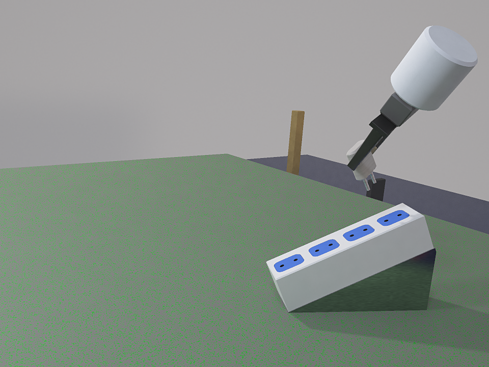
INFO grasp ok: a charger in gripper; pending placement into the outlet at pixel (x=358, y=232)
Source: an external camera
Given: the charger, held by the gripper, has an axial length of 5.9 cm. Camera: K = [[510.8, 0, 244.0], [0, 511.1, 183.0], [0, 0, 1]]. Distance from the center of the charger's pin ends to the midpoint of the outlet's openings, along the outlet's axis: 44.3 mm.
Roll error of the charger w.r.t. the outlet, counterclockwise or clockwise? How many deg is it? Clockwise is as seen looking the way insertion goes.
39.4° counterclockwise
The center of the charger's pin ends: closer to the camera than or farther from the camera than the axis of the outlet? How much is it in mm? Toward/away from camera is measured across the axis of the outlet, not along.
Hard to tell from this view: probably between 21 mm farther and 33 mm farther. A closer look or another angle would help.
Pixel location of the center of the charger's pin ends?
(371, 186)
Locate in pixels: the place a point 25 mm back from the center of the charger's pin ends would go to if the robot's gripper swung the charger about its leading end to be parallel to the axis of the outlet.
(366, 169)
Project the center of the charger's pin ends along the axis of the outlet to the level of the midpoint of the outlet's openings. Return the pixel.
(381, 216)
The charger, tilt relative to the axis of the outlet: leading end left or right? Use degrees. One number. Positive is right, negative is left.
3.3
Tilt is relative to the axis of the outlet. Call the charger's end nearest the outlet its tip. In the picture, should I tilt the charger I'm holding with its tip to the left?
Yes
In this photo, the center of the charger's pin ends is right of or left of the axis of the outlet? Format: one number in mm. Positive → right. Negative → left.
34
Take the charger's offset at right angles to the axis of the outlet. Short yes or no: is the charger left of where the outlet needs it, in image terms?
No
